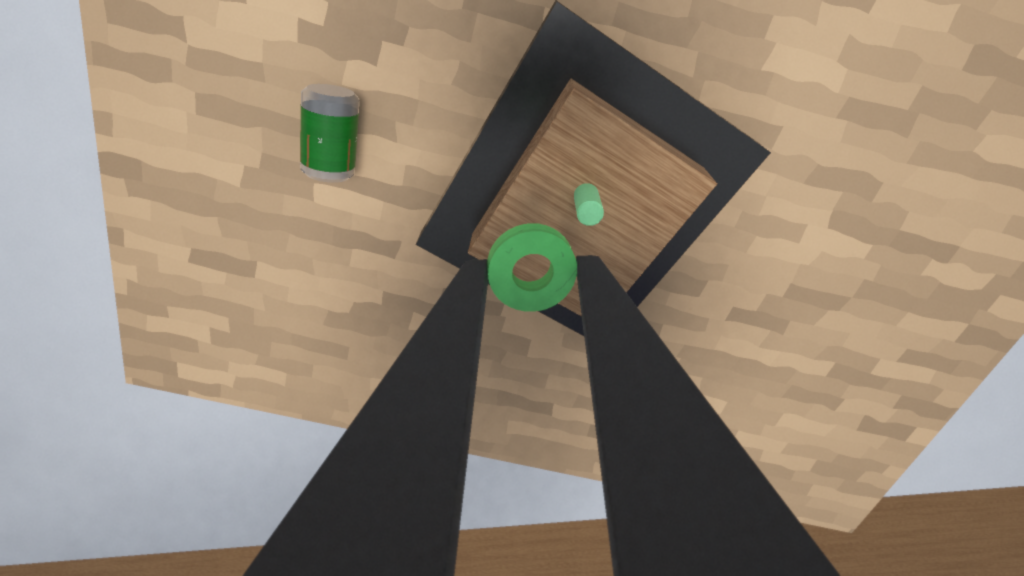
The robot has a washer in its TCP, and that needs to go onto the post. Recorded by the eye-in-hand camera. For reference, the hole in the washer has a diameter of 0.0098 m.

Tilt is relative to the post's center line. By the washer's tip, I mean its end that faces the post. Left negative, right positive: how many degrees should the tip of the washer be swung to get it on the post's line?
7.3°

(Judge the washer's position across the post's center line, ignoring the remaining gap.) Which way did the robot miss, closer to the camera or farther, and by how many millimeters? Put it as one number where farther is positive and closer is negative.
-12 mm

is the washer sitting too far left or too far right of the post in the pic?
too far left
